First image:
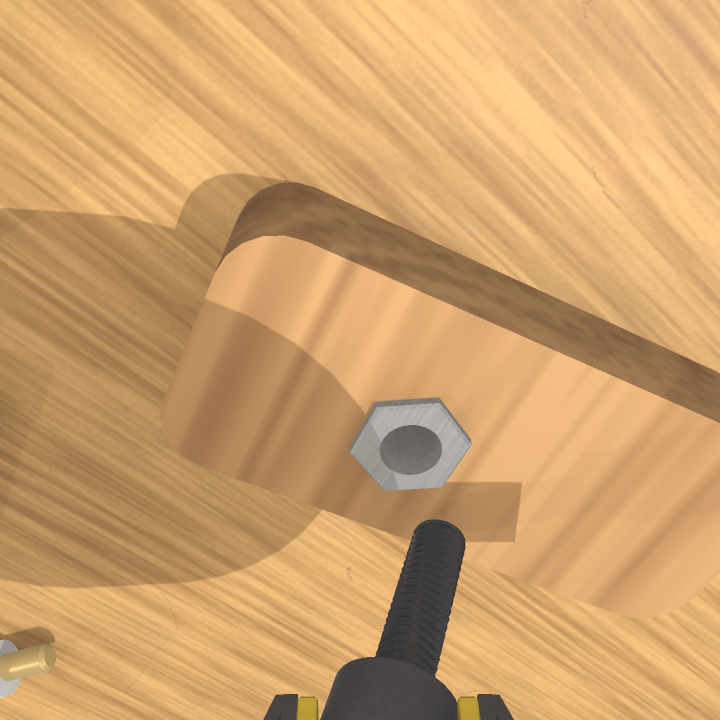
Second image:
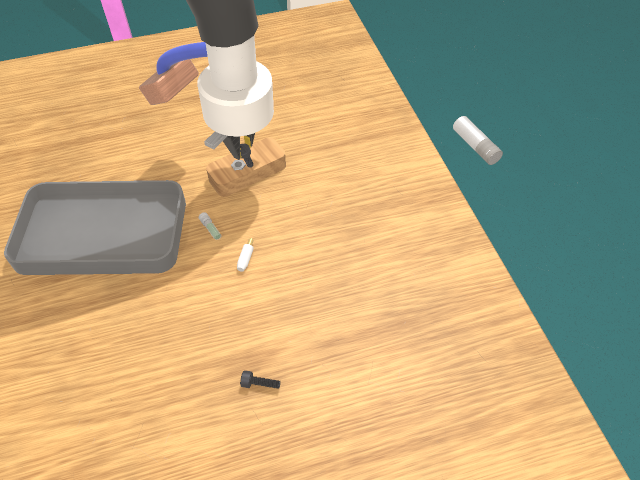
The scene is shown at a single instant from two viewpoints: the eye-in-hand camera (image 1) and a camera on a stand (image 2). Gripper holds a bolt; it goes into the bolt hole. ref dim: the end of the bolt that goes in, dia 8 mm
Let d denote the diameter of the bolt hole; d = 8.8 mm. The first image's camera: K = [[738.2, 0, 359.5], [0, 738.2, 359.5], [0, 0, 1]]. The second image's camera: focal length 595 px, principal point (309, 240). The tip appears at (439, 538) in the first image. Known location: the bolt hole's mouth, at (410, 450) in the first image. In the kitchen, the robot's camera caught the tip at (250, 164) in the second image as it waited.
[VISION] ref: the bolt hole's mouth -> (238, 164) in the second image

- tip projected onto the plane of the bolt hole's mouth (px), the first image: (438, 525)
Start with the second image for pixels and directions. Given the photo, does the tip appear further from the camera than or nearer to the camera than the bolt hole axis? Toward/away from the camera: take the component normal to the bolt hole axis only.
nearer
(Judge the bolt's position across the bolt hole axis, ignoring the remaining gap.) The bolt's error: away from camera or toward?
Toward the camera.
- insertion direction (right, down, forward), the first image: [0.00, -0.51, 0.86]
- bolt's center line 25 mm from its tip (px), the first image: (400, 684)
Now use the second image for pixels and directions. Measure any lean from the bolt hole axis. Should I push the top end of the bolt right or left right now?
Right
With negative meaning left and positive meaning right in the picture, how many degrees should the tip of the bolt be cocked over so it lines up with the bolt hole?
-10°
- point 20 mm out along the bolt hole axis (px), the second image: (236, 151)
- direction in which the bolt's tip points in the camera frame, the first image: [0.28, -0.51, 0.82]
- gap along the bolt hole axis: 2.6 mm
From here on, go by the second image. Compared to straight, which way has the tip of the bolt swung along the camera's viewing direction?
Away from the camera
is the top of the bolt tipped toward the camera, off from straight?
yes
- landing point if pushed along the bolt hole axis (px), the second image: (250, 166)
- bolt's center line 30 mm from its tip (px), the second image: (243, 151)
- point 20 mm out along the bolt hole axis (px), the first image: (421, 555)
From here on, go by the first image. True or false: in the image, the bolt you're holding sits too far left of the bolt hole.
False
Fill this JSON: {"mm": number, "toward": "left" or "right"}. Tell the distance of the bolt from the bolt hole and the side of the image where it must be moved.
{"mm": 2.7, "toward": "left"}
